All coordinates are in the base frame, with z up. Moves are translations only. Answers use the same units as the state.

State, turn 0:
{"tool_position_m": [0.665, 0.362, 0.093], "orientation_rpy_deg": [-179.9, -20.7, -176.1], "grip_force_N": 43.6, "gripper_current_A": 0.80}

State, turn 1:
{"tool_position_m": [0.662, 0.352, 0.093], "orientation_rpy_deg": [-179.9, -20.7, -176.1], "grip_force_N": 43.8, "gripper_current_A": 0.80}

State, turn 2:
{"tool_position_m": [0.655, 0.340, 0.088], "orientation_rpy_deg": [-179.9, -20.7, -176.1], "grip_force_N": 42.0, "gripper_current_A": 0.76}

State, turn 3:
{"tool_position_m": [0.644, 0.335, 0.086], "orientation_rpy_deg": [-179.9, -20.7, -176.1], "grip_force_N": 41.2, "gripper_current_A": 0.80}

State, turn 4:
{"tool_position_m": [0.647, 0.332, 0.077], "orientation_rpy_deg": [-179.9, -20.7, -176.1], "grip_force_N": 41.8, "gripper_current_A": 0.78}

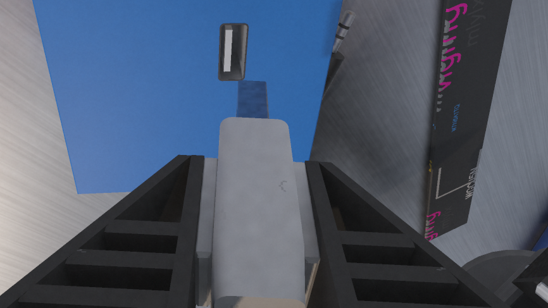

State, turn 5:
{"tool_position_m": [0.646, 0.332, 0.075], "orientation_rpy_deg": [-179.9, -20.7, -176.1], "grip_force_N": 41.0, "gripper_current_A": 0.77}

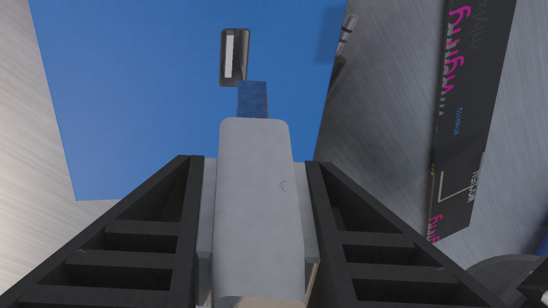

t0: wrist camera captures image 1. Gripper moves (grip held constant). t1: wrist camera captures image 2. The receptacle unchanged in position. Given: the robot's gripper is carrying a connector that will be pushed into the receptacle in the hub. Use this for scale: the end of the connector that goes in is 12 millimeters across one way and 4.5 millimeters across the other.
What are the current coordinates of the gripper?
[0.646, 0.332, 0.075]
